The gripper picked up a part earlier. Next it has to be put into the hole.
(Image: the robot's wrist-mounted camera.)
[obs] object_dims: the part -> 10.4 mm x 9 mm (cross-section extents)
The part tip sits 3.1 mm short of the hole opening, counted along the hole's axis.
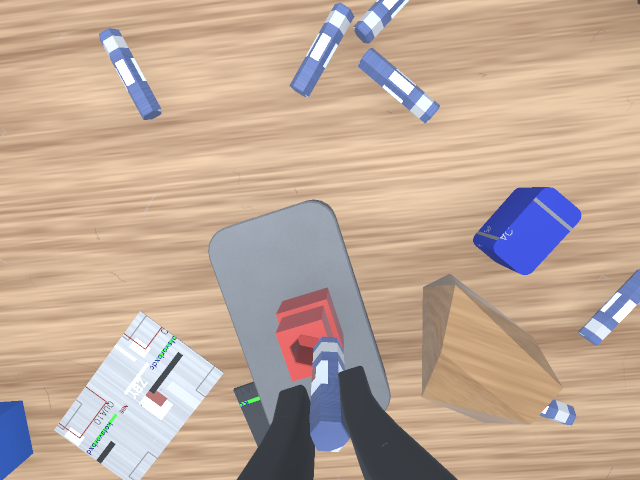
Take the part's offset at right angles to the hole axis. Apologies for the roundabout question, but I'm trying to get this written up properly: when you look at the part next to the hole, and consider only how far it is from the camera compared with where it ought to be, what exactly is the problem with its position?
It's too close to the camera

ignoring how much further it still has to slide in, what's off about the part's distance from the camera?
it's too close

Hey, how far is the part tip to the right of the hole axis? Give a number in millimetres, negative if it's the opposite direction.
7.4

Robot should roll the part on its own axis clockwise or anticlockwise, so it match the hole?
clockwise

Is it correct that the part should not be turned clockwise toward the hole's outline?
No

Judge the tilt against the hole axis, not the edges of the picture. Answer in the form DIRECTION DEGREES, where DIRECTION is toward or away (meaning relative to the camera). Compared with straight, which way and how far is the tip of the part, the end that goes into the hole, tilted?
toward 8

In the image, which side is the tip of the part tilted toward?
Left

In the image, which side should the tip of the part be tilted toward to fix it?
Right

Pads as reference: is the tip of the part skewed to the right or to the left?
right

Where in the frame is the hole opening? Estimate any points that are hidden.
(306, 350)

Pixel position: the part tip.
(328, 348)

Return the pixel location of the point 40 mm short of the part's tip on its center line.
(329, 434)

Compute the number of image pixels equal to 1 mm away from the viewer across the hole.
2.7

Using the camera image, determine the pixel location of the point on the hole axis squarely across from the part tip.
(306, 354)

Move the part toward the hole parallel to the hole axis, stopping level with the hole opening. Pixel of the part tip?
(328, 344)

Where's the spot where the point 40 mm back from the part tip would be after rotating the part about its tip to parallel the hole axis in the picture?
(324, 414)
